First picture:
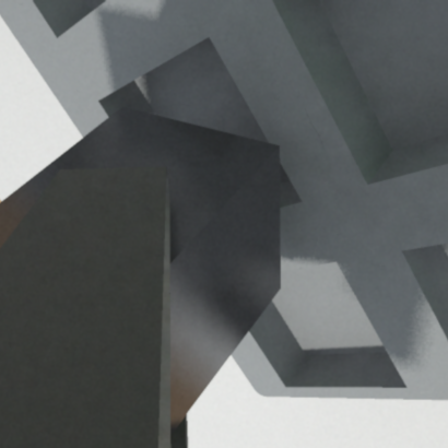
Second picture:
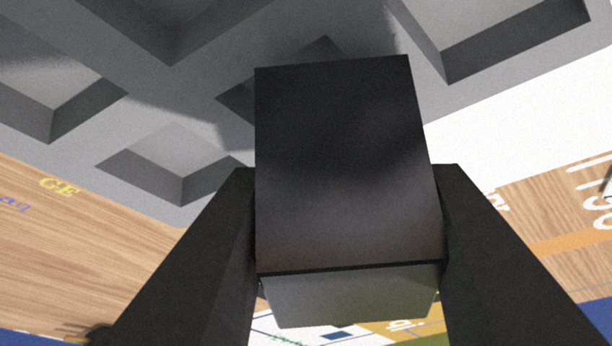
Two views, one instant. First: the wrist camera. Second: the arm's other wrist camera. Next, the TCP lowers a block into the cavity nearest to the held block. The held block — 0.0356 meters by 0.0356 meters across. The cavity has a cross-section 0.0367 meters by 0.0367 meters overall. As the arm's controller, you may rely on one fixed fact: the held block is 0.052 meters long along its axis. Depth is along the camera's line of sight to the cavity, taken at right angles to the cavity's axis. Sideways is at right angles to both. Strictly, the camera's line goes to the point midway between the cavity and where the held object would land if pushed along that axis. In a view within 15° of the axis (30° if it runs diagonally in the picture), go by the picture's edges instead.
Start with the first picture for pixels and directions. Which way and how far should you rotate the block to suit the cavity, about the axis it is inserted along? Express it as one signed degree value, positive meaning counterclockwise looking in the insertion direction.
+31.8°
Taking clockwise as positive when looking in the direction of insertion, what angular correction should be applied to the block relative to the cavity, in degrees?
-31.8°
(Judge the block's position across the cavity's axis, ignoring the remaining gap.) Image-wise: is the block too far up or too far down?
Too far down
